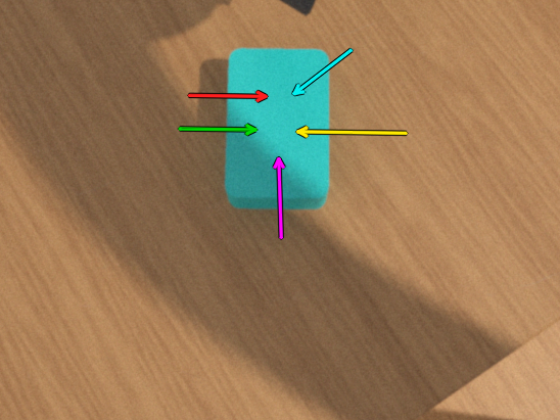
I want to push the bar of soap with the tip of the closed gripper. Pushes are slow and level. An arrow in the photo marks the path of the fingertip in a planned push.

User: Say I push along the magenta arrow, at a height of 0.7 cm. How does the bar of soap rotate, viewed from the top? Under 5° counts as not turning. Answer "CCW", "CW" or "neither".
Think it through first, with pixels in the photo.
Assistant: The push goes from (281, 237) to (278, 158).
In the photo, it goes mostly up.
The center of mass is at (278, 129).
The push's line passes through the center of mass.
Pushing up, through the center of mass, slides it with almost no turn.
Answer: neither
